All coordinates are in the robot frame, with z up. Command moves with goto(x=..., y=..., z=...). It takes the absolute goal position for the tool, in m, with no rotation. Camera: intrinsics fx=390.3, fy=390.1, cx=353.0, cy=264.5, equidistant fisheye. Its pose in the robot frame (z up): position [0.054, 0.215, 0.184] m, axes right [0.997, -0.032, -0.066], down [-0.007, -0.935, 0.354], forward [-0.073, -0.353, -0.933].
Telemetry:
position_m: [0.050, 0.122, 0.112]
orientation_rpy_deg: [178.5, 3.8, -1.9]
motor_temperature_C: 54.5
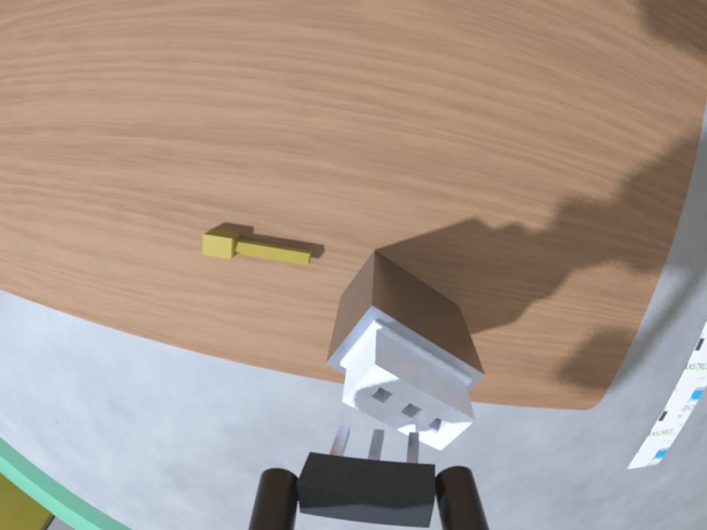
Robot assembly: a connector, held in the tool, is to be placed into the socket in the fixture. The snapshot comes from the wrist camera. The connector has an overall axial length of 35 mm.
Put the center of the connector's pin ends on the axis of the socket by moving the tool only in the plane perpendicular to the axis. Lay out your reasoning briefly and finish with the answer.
Now at [0.050, 0.122, 0.112]
Move by [0.011, 0.008, 0.000]
x: 0.050 + 0.011 = 0.061
y: 0.122 + 0.008 = 0.130
z: 0.112 + 0.000 = 0.112
So: goto(x=0.061, y=0.130, z=0.112)

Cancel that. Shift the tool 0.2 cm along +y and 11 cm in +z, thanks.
goto(x=0.050, y=0.124, z=0.222)
